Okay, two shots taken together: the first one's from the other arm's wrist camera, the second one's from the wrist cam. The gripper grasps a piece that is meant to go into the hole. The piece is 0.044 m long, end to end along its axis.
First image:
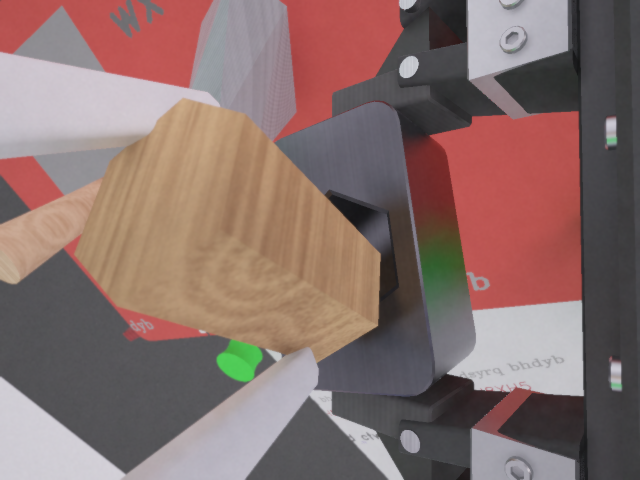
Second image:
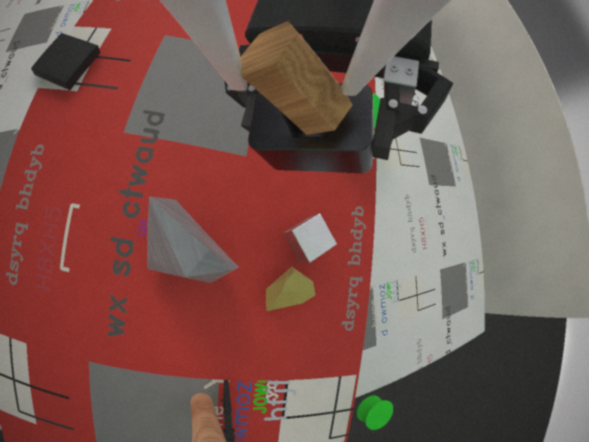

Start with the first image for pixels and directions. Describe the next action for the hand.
Tilt the piece's rear end 20.2 degrees down in the image and 5.6 degrees farther from the camera, pivoting on its leading end. Shift the piece 7 mm up in the image and 1 mm closer to the camera. Then guide it straight in.

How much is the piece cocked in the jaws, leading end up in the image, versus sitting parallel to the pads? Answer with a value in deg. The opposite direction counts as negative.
-36.3

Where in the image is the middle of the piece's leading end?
(322, 291)

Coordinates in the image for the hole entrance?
(337, 257)

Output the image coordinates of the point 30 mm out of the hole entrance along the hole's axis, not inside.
(236, 256)

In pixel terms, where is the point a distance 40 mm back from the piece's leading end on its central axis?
(177, 202)

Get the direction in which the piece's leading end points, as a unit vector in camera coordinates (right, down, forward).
[0.48, 0.39, 0.79]

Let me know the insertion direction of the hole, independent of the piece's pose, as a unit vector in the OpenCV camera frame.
[0.57, 0.05, 0.82]

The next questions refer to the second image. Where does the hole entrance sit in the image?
(312, 113)

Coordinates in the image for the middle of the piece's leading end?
(324, 110)

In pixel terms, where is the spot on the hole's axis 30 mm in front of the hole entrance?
(295, 77)

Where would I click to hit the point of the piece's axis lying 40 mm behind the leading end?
(271, 53)

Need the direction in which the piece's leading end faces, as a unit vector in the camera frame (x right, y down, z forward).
[0.56, 0.28, 0.78]

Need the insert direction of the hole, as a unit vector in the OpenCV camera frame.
[0.27, 0.15, 0.95]

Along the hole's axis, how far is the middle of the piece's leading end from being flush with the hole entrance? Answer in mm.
5 mm

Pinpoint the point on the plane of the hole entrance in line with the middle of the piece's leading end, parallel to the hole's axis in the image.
(326, 115)

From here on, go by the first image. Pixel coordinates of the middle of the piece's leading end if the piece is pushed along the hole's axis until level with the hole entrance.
(335, 290)

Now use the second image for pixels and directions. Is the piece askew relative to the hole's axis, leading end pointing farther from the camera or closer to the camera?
closer

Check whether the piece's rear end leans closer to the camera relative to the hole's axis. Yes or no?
no
